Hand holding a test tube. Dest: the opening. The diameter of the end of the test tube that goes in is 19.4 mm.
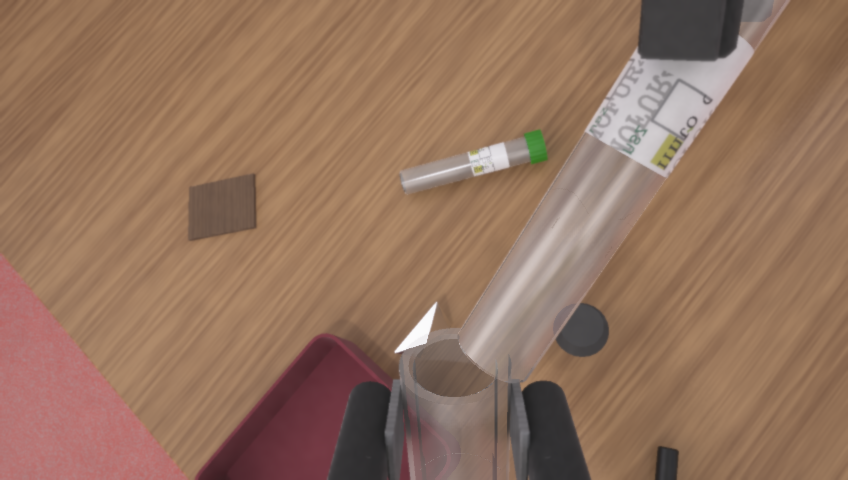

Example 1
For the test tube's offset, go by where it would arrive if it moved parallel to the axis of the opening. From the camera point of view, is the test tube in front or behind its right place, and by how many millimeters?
In front, 4.5 mm
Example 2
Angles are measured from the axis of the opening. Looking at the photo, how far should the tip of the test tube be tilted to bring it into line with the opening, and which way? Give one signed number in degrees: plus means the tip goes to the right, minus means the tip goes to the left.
31°
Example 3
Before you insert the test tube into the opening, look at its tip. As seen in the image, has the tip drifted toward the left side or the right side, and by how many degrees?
The left side, 31 degrees
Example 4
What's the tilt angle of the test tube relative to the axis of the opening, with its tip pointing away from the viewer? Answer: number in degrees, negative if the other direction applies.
-13
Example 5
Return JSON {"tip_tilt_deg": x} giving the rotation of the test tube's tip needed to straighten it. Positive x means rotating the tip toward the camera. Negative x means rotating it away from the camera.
{"tip_tilt_deg": -13}
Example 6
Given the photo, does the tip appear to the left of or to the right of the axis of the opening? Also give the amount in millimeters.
8.8 mm right
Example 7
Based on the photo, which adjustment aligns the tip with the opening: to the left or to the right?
Left
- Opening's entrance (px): (454, 363)
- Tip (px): (490, 357)
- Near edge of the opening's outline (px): (454, 394)
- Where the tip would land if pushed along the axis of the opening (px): (490, 375)
